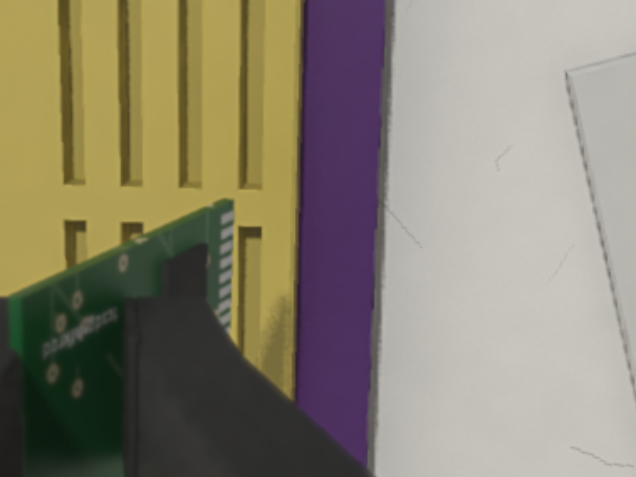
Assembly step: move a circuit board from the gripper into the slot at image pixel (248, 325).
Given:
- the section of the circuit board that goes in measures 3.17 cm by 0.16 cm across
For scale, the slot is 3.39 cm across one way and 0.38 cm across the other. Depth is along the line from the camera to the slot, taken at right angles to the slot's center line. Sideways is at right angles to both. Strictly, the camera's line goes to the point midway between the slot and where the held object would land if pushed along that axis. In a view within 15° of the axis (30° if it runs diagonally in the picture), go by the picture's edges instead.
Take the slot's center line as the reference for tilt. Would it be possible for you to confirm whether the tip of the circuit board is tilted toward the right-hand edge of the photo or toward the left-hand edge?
It is tilted toward the right-hand edge.
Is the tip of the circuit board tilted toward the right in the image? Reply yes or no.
yes
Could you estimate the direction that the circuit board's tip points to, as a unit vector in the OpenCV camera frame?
[0.51, -0.26, 0.82]
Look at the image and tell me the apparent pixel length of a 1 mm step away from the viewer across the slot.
5.6
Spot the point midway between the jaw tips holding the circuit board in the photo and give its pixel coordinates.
[80, 376]
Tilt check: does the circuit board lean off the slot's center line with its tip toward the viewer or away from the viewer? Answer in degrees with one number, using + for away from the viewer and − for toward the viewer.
-6.7
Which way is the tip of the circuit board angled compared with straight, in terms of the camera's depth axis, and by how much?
Toward the camera, 6.7°
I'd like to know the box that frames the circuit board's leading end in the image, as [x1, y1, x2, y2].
[217, 197, 235, 422]
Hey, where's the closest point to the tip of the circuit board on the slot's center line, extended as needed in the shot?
[209, 414]
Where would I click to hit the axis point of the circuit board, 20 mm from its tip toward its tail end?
[156, 356]
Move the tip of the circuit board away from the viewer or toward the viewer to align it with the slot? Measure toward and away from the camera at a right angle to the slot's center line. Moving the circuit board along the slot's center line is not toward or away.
Away
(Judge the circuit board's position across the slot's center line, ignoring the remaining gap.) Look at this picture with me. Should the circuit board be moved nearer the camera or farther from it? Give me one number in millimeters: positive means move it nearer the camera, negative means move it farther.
-14.5 mm
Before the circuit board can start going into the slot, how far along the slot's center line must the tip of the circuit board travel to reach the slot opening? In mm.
41.7 mm
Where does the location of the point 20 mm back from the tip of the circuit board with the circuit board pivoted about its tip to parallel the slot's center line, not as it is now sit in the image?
[201, 361]
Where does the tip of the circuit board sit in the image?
[225, 313]
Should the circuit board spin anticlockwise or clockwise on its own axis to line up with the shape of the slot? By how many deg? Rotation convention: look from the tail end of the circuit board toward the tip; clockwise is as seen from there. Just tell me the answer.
1.4 degrees anticlockwise
